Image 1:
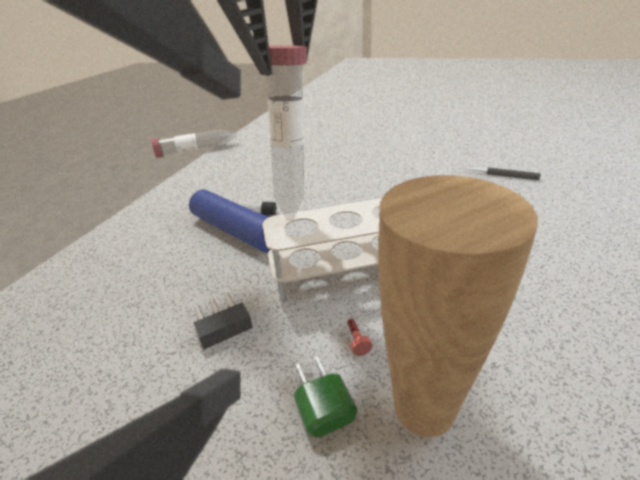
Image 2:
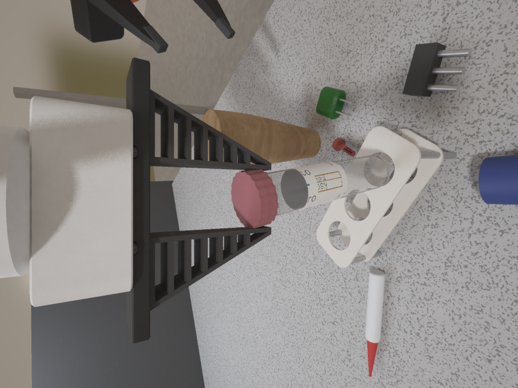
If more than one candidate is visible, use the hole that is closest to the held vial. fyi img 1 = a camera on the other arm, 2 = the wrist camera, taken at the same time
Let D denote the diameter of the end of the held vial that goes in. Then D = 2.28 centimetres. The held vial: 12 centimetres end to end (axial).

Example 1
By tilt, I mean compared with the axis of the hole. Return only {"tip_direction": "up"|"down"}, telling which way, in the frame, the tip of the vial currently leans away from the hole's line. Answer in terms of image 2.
{"tip_direction": "up"}
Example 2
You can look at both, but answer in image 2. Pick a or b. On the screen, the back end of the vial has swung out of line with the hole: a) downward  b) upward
a
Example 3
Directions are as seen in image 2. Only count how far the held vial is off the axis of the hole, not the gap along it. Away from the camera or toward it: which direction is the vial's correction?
Away from the camera.
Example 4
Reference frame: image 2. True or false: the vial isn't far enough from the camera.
True
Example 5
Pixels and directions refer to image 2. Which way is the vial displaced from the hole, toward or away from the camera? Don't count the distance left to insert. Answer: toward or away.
toward
